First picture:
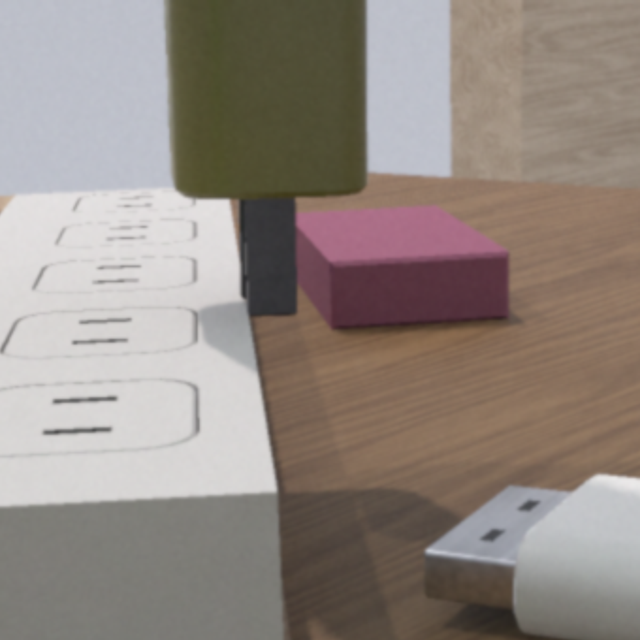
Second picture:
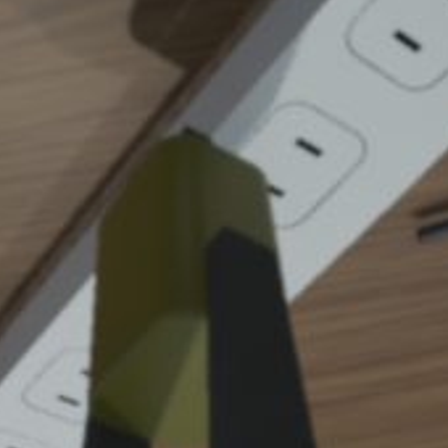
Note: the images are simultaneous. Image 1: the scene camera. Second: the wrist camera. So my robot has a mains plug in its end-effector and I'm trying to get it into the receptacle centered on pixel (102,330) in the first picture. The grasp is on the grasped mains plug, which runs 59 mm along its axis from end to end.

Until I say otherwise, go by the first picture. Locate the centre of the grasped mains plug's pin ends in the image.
(268, 306)
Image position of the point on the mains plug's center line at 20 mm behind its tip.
(265, 149)
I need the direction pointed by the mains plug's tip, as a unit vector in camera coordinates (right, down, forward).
[0.01, 0.95, 0.32]
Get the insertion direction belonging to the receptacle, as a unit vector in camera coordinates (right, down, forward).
[0.04, 0.94, 0.33]
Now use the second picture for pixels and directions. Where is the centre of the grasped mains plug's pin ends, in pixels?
(179, 155)
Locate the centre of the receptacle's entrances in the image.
(289, 168)
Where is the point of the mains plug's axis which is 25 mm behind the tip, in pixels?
(183, 239)
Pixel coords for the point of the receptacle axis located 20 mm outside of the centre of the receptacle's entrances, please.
(304, 233)
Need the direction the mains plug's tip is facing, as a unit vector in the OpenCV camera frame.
[-0.02, -0.63, 0.78]
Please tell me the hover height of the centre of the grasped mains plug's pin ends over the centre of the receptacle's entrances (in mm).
0.3
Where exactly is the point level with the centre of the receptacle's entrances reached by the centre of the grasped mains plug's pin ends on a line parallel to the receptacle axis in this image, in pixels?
(179, 154)
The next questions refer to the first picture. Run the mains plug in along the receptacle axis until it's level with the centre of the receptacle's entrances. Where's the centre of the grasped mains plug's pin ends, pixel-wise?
(268, 308)
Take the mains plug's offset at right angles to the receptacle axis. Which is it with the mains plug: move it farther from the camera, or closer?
Move it closer to the camera, 9.0 mm.
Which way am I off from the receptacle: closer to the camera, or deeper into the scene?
Deeper into the scene.
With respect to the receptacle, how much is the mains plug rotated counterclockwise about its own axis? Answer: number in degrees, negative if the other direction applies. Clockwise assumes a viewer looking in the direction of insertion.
2
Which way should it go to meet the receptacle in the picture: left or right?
Left
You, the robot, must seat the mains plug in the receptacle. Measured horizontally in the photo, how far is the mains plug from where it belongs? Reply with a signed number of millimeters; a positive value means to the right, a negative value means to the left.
+21.2 mm
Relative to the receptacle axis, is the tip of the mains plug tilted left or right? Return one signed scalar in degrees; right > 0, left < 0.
-1
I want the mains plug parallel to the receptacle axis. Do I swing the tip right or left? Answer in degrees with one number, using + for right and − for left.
1
